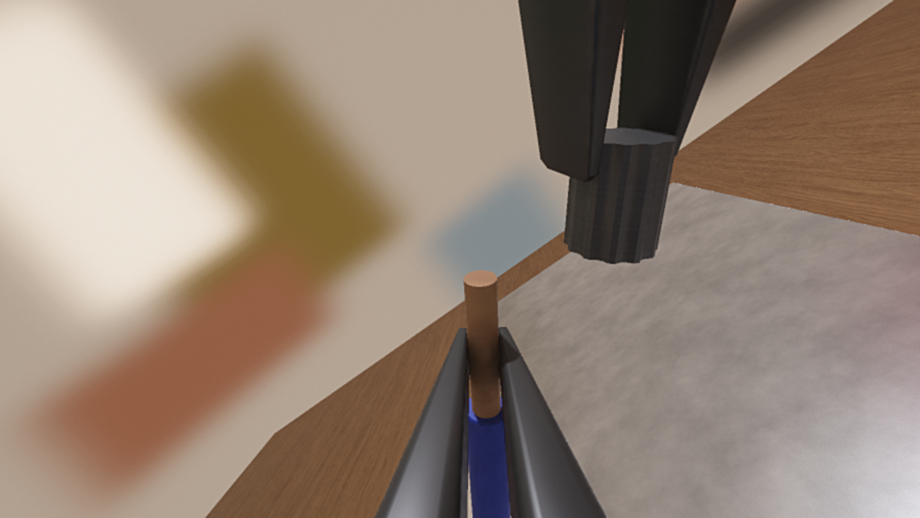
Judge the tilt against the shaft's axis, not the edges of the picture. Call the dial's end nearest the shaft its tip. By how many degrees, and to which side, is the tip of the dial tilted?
2° to the left
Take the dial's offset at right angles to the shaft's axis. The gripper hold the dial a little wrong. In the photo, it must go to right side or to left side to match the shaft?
Left side
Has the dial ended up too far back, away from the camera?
No
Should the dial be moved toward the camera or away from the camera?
away from the camera
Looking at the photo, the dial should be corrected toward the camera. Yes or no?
No
